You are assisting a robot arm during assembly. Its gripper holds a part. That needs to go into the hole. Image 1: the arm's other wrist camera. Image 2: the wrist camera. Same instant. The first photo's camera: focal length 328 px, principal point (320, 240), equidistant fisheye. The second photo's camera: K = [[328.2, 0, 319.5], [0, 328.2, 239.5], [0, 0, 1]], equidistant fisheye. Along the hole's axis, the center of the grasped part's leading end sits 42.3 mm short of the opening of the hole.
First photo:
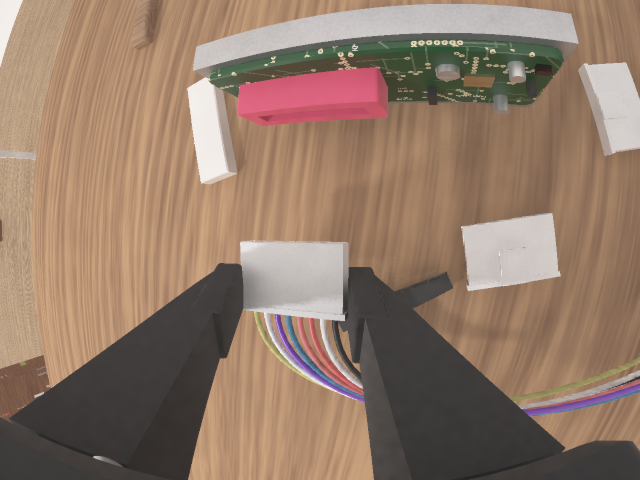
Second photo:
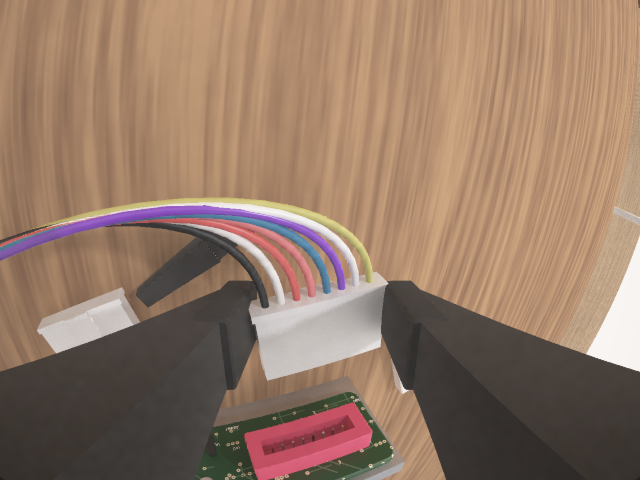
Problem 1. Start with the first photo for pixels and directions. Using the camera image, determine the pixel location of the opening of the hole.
(311, 114)

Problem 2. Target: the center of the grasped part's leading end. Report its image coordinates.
(292, 241)

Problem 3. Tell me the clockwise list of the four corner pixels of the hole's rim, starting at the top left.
(257, 116), (364, 107), (369, 114), (267, 121)

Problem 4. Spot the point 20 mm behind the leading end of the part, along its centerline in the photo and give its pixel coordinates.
(293, 300)

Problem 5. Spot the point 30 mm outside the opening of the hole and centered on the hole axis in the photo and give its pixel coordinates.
(308, 204)

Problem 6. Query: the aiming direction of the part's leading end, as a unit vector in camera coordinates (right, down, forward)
[-0.01, -1.00, -0.07]

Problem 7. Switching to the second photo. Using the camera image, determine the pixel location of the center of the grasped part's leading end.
(322, 357)

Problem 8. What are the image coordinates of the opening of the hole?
(308, 435)

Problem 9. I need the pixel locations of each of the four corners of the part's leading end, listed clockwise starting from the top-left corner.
(262, 365), (370, 335), (380, 347), (267, 381)

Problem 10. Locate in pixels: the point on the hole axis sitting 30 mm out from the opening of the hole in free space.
(306, 388)

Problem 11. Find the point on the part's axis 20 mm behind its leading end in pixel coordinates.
(320, 306)

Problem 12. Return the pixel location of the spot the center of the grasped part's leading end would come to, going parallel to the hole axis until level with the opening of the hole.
(321, 430)

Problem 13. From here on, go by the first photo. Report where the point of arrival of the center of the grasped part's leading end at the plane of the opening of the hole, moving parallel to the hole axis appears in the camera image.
(296, 116)

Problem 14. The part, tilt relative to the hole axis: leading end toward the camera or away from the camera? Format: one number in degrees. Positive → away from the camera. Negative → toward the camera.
1

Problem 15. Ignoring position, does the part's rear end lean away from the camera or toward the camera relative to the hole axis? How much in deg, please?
toward, 1°

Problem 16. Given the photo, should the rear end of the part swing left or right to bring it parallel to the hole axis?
left

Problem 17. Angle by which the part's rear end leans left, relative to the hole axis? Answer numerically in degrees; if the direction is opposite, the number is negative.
-2

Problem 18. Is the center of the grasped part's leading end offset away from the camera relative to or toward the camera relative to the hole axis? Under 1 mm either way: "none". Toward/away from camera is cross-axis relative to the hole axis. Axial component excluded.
away

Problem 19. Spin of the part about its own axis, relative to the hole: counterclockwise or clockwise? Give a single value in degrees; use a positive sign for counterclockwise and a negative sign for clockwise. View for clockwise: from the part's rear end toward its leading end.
-1

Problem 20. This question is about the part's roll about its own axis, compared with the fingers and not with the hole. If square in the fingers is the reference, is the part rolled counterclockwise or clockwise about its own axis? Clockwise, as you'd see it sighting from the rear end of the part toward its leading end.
counterclockwise

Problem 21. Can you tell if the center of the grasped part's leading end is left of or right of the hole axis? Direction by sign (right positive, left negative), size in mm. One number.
-5.0

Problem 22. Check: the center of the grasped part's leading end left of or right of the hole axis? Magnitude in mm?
left, 5.0 mm

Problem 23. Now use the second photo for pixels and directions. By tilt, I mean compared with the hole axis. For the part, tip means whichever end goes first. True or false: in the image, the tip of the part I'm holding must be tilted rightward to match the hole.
False

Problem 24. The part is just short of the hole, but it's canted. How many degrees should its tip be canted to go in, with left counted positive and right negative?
+2°

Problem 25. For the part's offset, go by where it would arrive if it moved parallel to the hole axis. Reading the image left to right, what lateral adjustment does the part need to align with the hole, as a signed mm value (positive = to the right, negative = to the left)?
-5.2 mm

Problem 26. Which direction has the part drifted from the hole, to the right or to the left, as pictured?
It has drifted to the right.

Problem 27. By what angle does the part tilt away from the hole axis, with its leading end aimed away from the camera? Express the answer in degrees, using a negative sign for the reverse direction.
1
